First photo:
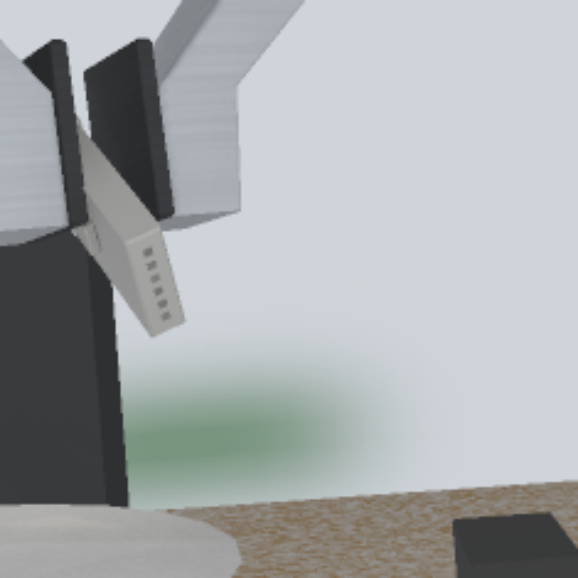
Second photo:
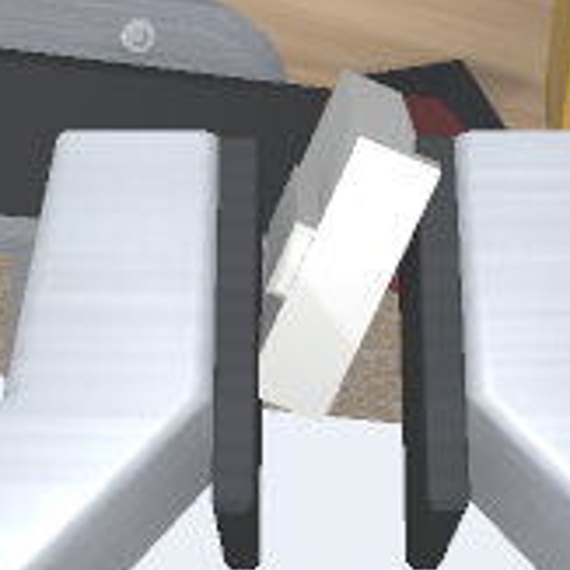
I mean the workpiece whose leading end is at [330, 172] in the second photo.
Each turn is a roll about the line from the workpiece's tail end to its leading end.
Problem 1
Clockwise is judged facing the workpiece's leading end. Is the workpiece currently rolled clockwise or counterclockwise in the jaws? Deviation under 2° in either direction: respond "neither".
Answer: Counterclockwise
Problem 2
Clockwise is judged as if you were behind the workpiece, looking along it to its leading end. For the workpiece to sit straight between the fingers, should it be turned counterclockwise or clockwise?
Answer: Counterclockwise
